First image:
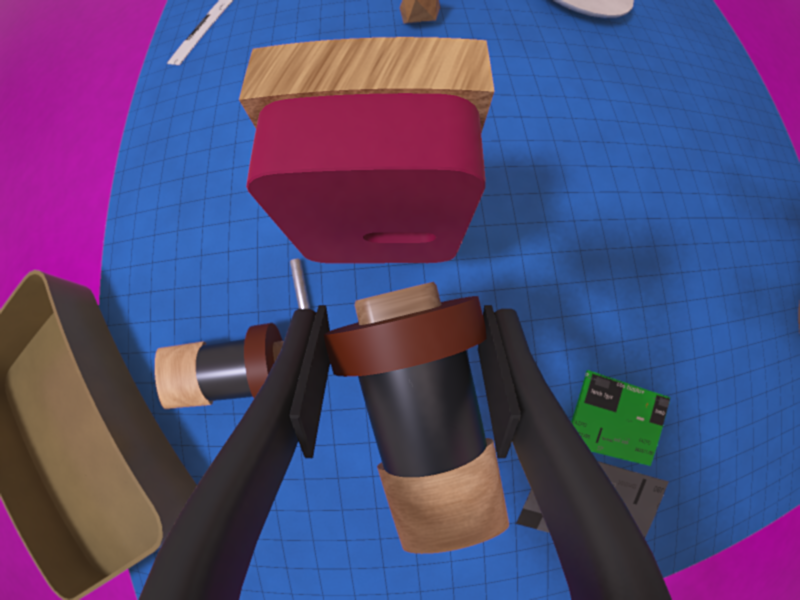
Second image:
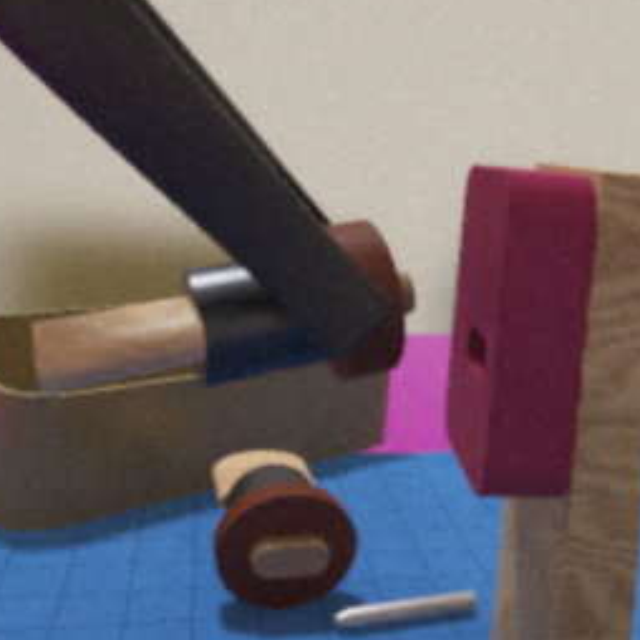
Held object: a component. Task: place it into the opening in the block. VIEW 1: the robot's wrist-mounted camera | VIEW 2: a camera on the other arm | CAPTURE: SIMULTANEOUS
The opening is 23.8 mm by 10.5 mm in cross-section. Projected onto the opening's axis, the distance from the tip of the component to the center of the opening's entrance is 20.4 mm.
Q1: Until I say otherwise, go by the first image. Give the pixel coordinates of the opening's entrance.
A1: x=399, y=237
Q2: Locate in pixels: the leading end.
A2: x=394, y=291
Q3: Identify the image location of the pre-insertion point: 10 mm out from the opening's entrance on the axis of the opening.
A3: x=399, y=267
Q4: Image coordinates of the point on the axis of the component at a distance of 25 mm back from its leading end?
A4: x=415, y=377
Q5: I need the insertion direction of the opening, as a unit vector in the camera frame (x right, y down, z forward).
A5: [0.00, -0.98, 0.18]
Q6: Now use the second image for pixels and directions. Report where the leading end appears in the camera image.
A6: x=399, y=289
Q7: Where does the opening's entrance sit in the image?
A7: x=476, y=352
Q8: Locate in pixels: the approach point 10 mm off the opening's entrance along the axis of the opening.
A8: x=436, y=350
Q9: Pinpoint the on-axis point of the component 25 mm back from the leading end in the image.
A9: x=300, y=308
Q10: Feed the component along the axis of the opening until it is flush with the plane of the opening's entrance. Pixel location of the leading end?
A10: x=480, y=294
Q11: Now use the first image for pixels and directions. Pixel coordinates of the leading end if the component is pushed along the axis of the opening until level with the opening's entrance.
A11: x=394, y=221
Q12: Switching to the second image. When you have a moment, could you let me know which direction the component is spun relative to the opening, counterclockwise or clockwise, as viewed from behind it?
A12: Counterclockwise
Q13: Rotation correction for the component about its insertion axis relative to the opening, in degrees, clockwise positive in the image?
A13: +2
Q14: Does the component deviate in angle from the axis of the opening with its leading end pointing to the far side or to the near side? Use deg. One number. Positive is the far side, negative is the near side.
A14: 12
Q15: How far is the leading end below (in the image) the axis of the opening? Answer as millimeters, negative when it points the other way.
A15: -14.5
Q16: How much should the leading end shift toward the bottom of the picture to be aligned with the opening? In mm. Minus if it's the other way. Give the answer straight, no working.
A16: 14.5
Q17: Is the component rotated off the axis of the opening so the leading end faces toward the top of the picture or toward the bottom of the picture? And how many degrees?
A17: 14 deg up
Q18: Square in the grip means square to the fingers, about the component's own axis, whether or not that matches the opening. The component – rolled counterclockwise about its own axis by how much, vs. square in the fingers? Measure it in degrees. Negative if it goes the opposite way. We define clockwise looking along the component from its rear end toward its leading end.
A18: 1
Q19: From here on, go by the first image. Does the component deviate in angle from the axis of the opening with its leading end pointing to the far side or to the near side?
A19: Near side
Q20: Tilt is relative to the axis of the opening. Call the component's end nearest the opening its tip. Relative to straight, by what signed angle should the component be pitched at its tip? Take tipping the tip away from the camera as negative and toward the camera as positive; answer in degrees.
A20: -11°
